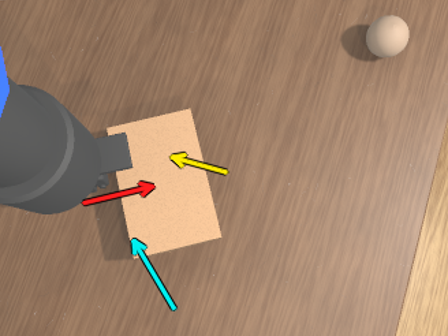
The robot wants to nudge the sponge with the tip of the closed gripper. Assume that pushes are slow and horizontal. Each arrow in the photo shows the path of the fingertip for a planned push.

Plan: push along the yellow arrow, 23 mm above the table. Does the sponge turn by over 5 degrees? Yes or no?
Yes
